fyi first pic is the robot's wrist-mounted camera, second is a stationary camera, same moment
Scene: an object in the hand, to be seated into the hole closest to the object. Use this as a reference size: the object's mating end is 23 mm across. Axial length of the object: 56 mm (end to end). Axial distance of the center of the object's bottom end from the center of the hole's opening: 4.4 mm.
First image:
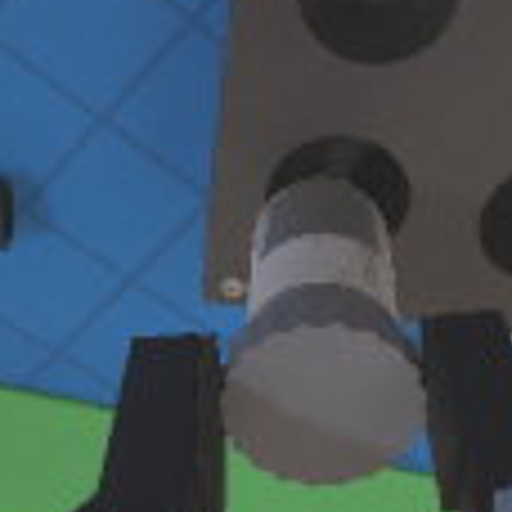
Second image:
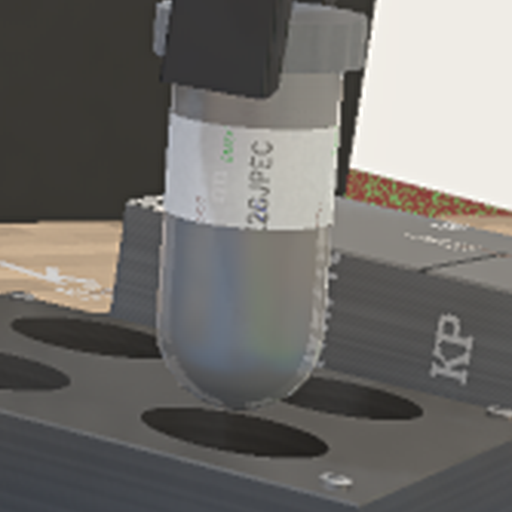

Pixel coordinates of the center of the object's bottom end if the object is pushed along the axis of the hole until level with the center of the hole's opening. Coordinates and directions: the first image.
(319, 201)
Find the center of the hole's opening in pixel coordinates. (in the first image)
(338, 200)
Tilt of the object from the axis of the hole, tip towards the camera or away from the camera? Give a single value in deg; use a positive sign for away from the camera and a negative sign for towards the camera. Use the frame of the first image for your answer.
4
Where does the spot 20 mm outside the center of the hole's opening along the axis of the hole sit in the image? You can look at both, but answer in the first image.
(345, 263)
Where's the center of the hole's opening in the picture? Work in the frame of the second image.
(234, 432)
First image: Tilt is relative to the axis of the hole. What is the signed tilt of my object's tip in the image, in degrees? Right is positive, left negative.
2°
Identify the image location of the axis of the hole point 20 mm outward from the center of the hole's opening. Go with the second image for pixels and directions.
(256, 294)
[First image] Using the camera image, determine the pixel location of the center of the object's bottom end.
(320, 214)
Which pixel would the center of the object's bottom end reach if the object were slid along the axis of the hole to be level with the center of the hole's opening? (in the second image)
(229, 436)
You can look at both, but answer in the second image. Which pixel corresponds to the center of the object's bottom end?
(234, 406)
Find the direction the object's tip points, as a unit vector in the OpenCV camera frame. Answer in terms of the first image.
[-0.06, -0.58, 0.81]
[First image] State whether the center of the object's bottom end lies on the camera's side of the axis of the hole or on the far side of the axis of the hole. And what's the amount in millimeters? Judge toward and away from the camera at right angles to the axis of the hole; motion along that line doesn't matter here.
0.2 mm to the camera's side
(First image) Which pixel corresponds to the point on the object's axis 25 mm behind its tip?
(321, 288)
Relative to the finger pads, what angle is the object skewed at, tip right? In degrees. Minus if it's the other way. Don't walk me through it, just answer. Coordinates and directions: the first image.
2
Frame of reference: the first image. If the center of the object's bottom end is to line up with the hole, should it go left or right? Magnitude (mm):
3.5 mm right
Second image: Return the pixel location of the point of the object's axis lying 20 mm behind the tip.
(243, 266)
